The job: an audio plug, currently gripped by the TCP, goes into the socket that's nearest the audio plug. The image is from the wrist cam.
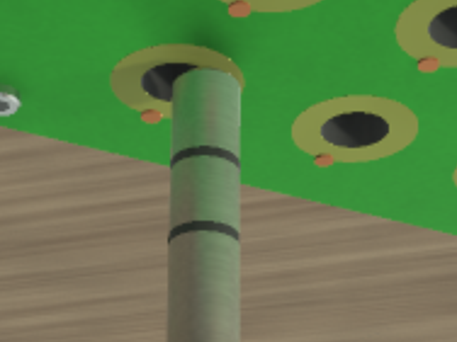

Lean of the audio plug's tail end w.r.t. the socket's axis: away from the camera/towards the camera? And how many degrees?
0 deg

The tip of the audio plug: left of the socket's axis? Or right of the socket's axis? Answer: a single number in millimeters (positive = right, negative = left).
2.7

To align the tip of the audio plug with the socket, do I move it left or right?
left

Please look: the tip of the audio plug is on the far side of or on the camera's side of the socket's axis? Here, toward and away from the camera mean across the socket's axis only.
camera's side

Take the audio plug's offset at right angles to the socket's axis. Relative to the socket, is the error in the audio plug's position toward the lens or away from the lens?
Toward the lens

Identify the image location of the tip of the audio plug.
(206, 80)

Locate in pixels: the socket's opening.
(177, 82)

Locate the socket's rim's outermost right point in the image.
(213, 83)

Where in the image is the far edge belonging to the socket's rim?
(177, 102)

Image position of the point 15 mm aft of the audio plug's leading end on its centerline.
(204, 222)

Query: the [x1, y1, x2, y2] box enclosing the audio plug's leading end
[182, 66, 229, 92]

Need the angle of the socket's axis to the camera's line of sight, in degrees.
57

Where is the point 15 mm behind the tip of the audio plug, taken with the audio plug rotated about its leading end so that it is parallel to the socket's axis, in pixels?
(204, 222)

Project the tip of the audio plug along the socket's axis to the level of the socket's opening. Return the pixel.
(206, 69)
